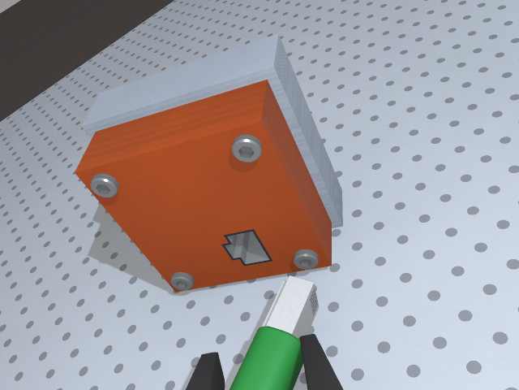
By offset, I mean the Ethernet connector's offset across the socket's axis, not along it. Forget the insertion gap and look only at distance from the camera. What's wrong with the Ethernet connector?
Too far from the camera.
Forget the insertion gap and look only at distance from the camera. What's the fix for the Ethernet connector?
Move it toward the camera.
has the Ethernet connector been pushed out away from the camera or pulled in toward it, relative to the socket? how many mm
pushed out away from the camera, 1.2 mm
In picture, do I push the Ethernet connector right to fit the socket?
No
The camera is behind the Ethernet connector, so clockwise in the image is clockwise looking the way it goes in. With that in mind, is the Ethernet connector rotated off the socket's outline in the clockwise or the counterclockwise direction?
It's rotated off in the clockwise direction.
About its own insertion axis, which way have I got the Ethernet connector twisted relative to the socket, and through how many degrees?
Clockwise, through 12 degrees.
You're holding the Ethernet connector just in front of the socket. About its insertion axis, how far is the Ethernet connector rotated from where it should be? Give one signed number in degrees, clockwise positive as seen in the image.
+12°
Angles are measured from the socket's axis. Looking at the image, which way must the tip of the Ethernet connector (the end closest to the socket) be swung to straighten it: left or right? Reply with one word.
left
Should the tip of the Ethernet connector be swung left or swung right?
It should be swung left.
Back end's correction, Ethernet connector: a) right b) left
a
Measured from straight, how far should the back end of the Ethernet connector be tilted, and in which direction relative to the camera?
7°, toward the camera
